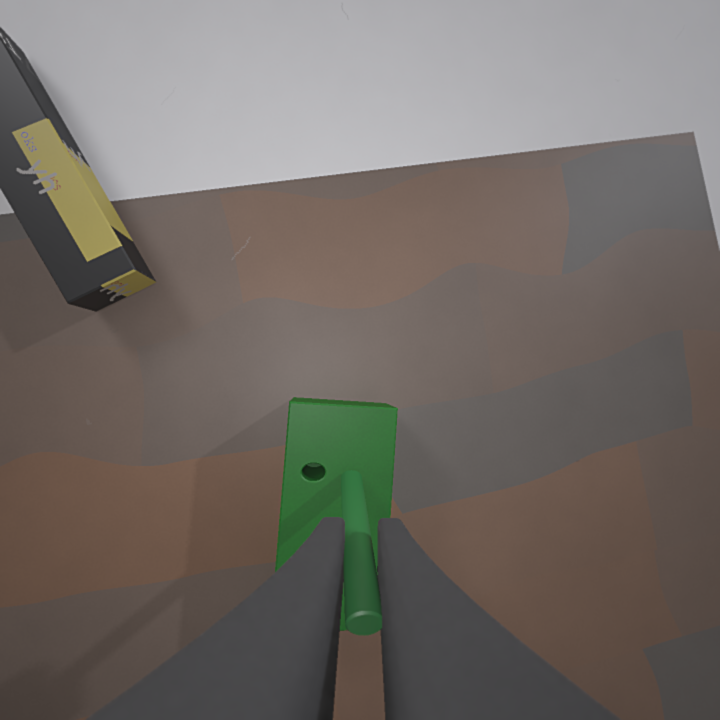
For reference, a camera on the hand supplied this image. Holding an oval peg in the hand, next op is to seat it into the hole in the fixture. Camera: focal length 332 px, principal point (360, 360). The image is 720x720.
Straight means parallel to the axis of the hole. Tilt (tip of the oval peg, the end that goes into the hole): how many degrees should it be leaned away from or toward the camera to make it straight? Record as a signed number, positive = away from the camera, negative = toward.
10°

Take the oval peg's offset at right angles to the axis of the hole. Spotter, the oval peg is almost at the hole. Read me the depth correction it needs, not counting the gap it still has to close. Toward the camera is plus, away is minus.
+3.8 mm

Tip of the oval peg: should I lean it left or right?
Left.

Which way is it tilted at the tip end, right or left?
right

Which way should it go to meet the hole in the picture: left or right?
Left
